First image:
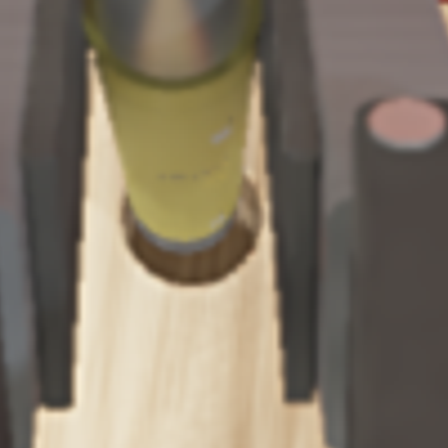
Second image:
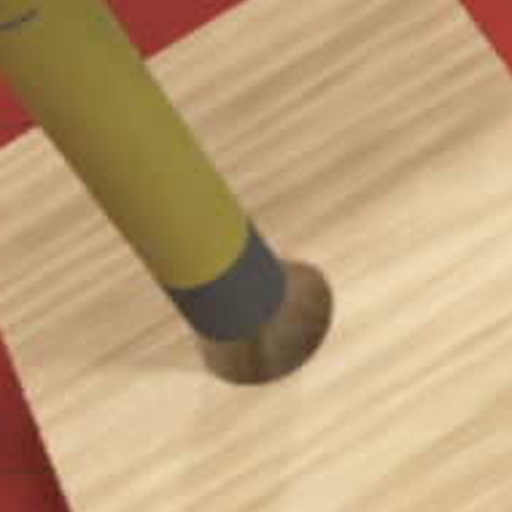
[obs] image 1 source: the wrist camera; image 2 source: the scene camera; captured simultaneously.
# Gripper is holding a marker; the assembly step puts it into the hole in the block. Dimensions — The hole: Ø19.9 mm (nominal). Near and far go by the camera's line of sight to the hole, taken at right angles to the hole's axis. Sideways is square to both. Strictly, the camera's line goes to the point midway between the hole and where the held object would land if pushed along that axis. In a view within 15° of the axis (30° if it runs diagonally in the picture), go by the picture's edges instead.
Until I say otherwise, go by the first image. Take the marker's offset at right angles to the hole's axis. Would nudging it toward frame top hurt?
Yes
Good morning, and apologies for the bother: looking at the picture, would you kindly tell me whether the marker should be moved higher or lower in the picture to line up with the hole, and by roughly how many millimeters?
Lower, by 1.1 mm
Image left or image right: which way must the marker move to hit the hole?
Image right
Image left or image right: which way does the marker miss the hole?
Image left
